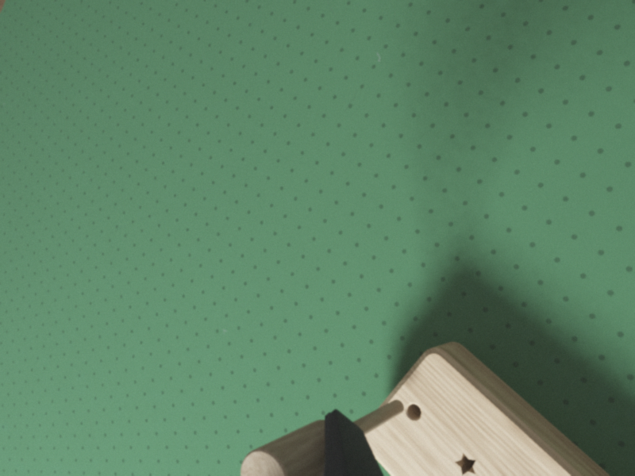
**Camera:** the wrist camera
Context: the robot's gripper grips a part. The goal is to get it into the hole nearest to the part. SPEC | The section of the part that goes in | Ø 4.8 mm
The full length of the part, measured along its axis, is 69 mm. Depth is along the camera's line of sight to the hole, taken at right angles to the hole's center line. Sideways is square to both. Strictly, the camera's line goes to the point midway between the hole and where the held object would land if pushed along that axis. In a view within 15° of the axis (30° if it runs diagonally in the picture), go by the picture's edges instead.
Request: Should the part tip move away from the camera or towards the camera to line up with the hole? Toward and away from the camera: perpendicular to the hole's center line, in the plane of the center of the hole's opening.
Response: Towards

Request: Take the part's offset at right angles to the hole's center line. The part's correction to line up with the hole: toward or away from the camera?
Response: Toward

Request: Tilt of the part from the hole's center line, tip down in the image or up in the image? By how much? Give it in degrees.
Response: Up, 0.4°

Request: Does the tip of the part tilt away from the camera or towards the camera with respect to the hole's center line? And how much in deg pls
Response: Towards, 5.0°

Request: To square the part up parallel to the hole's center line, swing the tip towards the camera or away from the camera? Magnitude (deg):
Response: Away, 5.0°

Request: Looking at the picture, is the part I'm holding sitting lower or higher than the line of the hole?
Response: higher

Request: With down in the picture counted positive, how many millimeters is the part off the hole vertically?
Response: -4 mm
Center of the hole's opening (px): (413, 411)
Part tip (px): (397, 406)
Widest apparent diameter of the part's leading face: 15 px
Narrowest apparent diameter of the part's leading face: 12 px
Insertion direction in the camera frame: [0.50, 0.09, 0.86]
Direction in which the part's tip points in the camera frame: [0.56, 0.03, 0.83]
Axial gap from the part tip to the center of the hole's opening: 7 mm
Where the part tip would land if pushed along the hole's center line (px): (404, 403)
